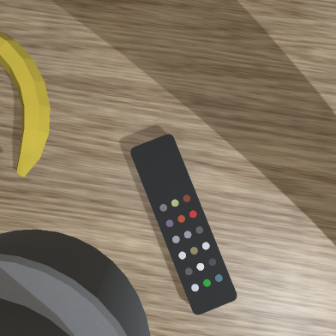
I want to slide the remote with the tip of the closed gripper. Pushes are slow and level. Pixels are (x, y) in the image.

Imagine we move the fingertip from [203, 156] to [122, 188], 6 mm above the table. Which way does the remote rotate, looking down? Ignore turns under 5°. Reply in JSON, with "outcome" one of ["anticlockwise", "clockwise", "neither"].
{"outcome": "anticlockwise"}
